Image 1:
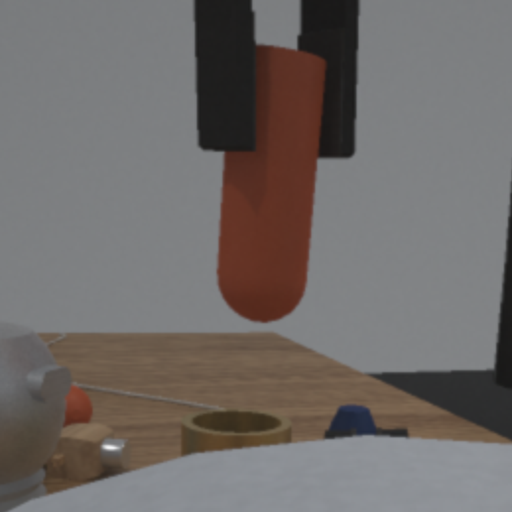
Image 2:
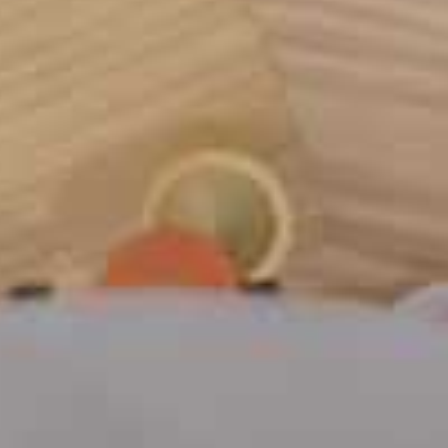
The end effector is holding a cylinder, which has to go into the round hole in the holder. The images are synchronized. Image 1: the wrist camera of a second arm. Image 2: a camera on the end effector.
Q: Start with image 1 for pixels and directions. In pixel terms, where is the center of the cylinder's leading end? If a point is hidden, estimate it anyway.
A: [259, 321]
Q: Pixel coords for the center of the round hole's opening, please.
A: [237, 421]
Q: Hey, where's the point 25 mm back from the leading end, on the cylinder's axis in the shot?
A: [265, 227]
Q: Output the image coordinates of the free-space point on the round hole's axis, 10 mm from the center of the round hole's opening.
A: [237, 385]
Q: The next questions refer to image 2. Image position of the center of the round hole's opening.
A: [215, 227]
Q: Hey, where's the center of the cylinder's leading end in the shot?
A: [173, 279]
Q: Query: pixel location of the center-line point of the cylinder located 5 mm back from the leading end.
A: [171, 287]
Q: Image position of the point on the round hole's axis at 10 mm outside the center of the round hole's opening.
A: [217, 238]
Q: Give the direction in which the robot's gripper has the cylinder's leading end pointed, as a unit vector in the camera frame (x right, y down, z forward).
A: [0.06, -0.33, 0.94]
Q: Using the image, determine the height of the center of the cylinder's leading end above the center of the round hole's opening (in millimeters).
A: 27
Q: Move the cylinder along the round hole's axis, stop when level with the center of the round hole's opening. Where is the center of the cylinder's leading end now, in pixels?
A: [172, 245]
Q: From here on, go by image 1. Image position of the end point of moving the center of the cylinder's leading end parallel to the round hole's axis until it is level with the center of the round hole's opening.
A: [257, 415]
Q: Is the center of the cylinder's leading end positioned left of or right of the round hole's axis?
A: Right
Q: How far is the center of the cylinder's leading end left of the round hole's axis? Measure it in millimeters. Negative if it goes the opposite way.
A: -6
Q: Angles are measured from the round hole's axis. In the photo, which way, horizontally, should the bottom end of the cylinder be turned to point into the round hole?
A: Right
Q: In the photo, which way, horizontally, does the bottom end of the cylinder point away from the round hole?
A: Left
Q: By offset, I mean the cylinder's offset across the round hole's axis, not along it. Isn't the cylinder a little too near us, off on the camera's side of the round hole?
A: No
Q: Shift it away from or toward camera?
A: Toward
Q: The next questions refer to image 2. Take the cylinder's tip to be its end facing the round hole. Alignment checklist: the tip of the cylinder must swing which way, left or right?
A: left
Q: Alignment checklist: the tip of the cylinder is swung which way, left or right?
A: right
